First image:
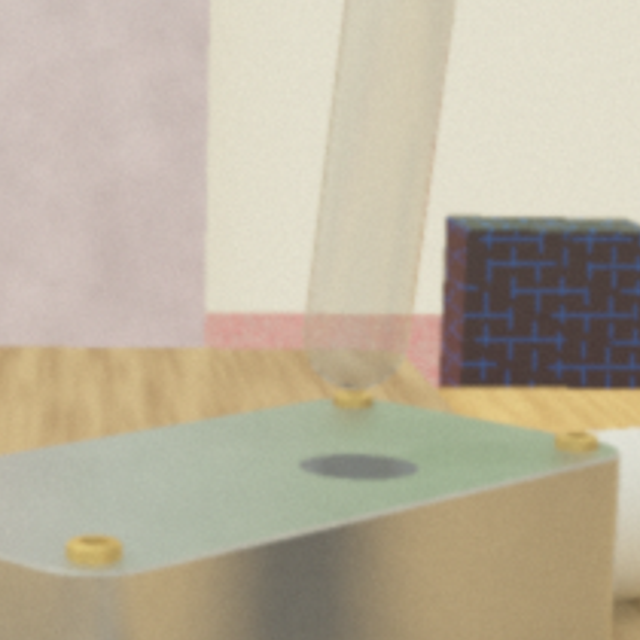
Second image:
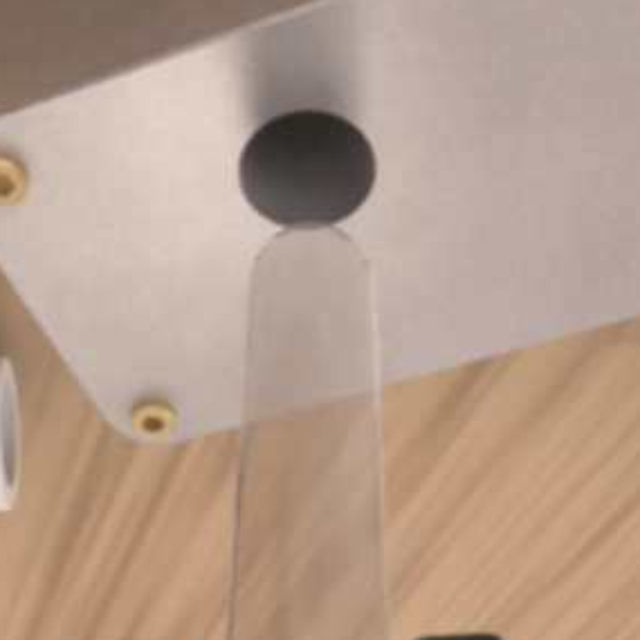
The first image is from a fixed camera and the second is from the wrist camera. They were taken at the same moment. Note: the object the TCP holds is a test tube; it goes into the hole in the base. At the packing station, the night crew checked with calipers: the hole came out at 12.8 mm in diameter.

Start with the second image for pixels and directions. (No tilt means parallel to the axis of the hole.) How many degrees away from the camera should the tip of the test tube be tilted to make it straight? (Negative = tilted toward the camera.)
-5°
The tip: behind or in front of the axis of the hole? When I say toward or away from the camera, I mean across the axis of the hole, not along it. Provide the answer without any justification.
Behind
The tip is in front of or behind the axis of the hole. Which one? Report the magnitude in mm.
Behind, 2.5 mm
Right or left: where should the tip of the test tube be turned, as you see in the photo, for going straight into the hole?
left
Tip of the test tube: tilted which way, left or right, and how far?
3° to the right
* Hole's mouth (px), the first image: (359, 466)
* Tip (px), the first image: (349, 386)
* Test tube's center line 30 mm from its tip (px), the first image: (387, 101)
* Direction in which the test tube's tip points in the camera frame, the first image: [-0.13, 0.95, 0.28]
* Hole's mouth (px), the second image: (307, 172)
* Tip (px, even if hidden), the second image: (312, 252)
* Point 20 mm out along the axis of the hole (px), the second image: (320, 321)
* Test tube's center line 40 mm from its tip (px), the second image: (308, 583)
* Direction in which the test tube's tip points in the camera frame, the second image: [-0.01, -0.77, 0.63]
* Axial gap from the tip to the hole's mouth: 8.1 mm
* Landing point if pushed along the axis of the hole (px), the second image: (307, 196)
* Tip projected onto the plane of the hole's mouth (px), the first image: (346, 461)
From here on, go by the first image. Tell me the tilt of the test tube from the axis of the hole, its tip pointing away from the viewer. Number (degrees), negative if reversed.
+2
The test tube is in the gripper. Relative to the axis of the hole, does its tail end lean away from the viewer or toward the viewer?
Toward
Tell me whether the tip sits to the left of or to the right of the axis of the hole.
Left
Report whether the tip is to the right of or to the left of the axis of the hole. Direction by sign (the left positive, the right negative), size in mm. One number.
+1.3
